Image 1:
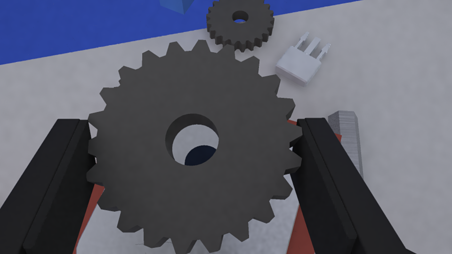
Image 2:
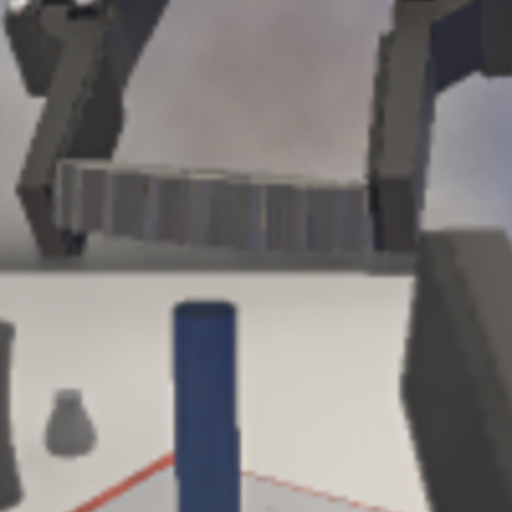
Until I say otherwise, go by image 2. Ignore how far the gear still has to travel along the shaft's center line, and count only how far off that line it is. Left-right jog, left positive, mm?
1.4 mm

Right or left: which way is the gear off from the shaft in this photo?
It's off to the right.

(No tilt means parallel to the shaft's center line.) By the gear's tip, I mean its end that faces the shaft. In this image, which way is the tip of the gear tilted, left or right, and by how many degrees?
Left, 5 degrees

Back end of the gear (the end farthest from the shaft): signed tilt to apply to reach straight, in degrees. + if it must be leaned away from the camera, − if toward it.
-10°
